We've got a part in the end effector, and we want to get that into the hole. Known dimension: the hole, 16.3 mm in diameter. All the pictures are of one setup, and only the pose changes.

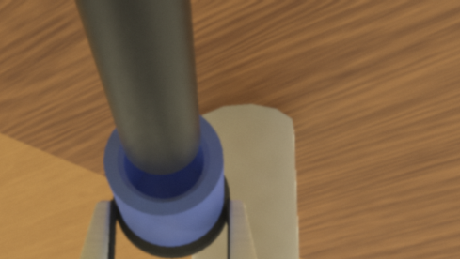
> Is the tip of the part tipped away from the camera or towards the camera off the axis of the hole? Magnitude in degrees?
0°
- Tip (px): [161, 137]
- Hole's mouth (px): [163, 158]
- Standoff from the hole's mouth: 6 mm

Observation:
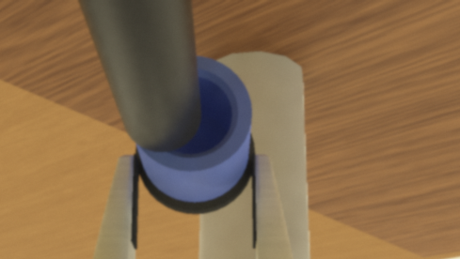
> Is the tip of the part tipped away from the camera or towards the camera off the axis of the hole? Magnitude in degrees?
0°
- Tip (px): [161, 114]
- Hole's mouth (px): [190, 112]
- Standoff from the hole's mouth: 0 mm

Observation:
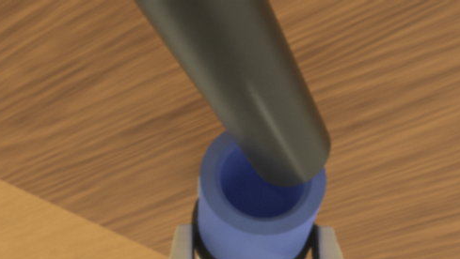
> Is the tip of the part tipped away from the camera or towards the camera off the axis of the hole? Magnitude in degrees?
6° away
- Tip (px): [290, 149]
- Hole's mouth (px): [263, 176]
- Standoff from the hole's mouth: 3 mm

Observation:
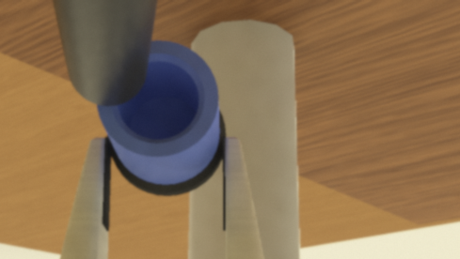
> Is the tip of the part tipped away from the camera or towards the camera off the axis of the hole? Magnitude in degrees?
8° away
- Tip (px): [107, 67]
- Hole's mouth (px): [157, 97]
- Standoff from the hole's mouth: 2 mm

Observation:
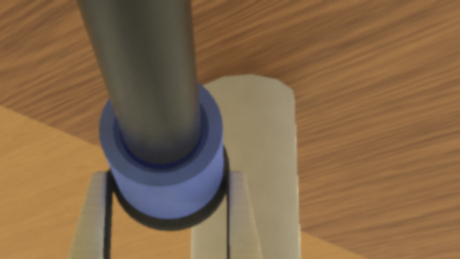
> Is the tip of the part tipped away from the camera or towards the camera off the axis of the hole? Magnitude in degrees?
0°
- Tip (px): [161, 126]
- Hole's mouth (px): [160, 127]
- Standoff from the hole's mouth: 0 mm

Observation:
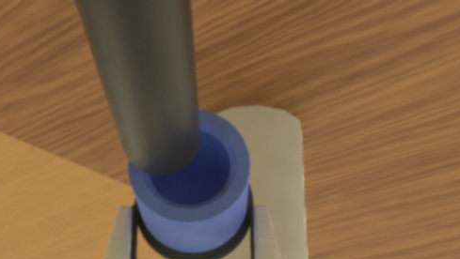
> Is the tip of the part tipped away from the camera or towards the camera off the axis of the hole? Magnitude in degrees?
0°
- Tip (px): [161, 137]
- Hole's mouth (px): [189, 164]
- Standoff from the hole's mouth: 4 mm

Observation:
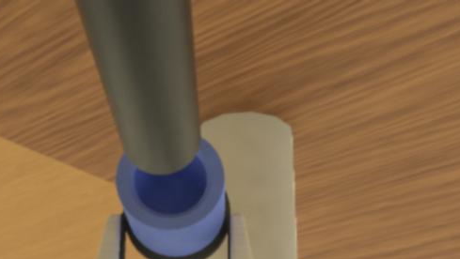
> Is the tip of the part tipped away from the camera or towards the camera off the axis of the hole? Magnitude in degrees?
0°
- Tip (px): [161, 137]
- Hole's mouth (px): [170, 177]
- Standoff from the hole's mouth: 22 mm

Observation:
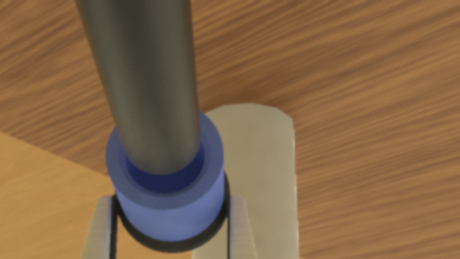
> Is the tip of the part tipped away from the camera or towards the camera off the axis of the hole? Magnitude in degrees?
0°
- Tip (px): [161, 137]
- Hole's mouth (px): [164, 154]
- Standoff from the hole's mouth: 8 mm
